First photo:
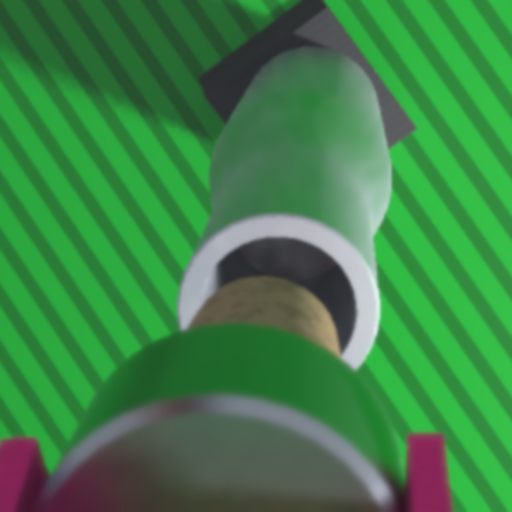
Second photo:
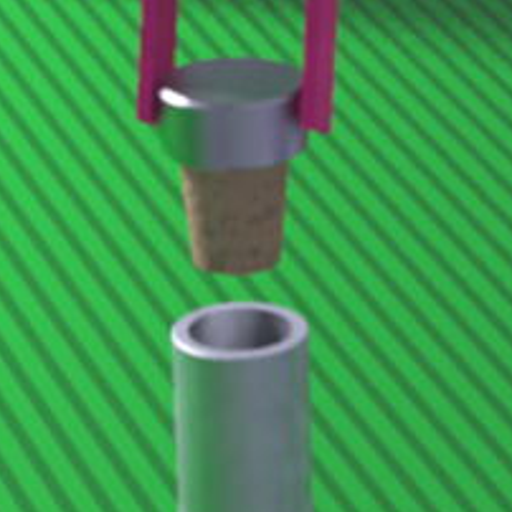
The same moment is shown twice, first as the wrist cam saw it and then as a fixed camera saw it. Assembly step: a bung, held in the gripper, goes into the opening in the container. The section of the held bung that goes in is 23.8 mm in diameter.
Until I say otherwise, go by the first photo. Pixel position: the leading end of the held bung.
[262, 347]
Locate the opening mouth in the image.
[278, 311]
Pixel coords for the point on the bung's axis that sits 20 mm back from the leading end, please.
[245, 432]
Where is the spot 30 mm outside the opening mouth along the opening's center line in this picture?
[260, 417]
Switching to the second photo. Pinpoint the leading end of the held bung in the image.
[237, 258]
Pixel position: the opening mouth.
[240, 329]
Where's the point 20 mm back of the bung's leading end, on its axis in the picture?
[235, 175]
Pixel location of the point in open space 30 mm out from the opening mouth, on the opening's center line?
[236, 208]
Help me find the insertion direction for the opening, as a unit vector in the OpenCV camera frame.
[0.04, 0.91, 0.42]
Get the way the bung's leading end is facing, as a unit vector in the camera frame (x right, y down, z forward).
[0.03, 0.91, 0.42]
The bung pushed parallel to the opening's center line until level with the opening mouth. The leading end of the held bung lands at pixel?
[239, 336]
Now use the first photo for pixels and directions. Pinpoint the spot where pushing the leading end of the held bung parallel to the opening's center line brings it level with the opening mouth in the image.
[274, 288]
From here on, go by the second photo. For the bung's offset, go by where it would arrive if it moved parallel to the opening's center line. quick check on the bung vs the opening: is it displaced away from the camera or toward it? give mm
toward the camera, 3.8 mm
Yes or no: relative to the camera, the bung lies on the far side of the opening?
No
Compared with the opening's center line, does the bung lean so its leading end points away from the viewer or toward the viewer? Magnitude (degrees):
Toward, 0.1°
